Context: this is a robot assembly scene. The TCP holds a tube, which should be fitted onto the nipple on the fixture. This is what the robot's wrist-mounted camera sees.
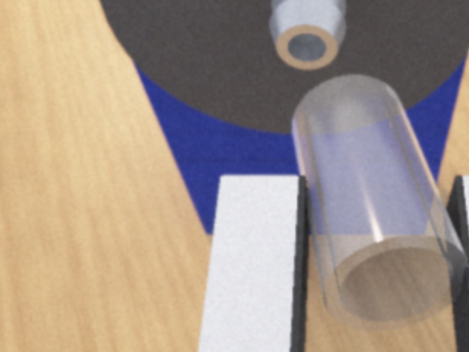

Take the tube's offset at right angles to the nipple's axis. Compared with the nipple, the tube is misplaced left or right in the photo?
Right
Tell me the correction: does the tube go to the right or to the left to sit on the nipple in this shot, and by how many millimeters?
To the left, 9.2 millimeters
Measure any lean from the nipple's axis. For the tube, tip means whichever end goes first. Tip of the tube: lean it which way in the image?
Right
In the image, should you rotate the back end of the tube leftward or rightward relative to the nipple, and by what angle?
Leftward, 9°
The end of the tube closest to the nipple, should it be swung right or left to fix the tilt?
It should be swung right.
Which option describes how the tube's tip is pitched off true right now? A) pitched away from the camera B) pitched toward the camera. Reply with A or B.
A
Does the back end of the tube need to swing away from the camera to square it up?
Yes
